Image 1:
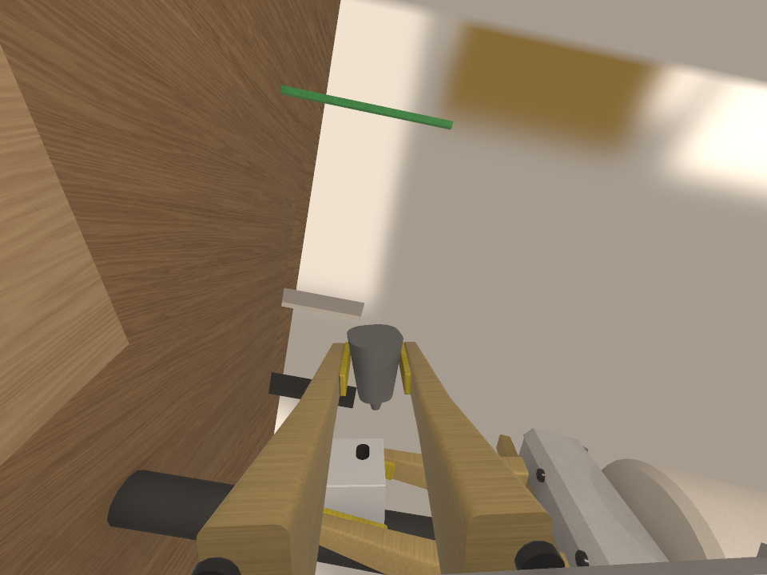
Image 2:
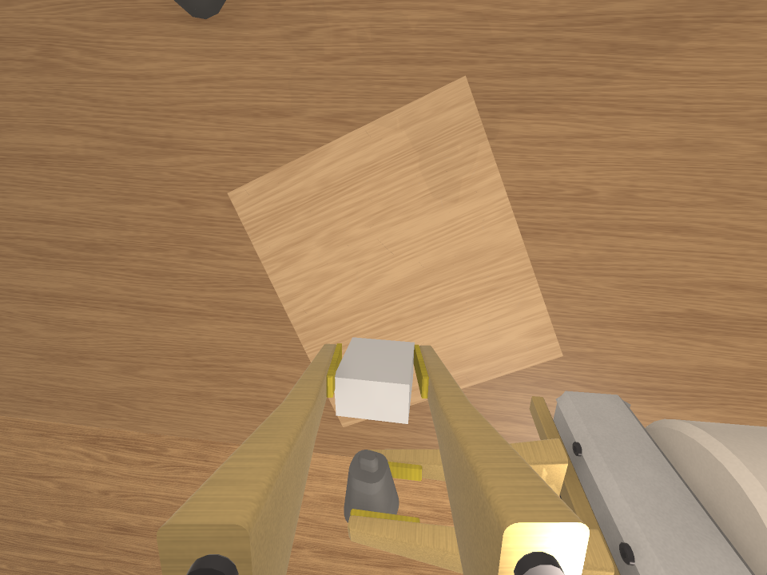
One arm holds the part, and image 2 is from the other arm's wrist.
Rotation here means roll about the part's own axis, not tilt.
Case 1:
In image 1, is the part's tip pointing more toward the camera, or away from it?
away
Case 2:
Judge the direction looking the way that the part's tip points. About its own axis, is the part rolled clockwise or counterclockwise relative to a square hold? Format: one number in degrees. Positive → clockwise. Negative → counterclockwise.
-11
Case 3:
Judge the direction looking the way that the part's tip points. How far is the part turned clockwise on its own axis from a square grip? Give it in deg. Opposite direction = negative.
-11
